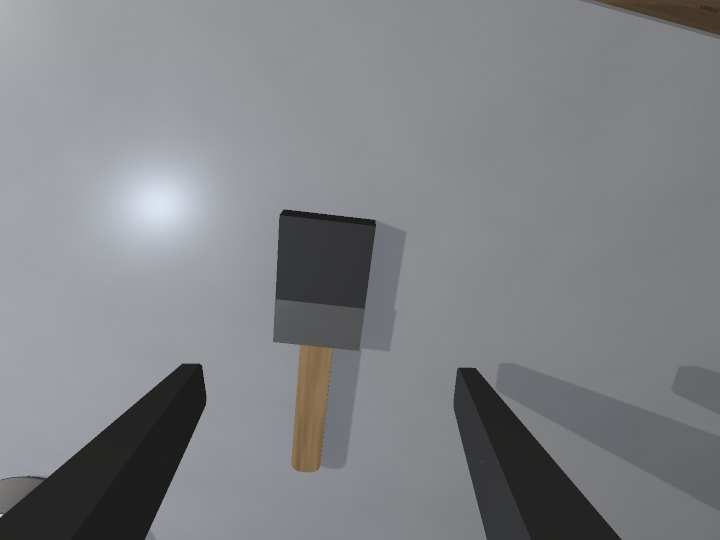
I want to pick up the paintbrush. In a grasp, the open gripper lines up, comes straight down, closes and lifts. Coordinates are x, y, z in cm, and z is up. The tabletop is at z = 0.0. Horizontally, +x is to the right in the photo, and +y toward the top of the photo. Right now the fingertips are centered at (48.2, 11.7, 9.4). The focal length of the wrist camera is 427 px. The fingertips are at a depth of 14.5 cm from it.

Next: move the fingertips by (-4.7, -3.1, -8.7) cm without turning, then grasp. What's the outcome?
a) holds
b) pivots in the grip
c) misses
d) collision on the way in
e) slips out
d

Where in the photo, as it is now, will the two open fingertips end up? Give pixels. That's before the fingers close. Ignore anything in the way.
(181, 332) and (334, 334)

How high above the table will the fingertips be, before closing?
0.7 cm
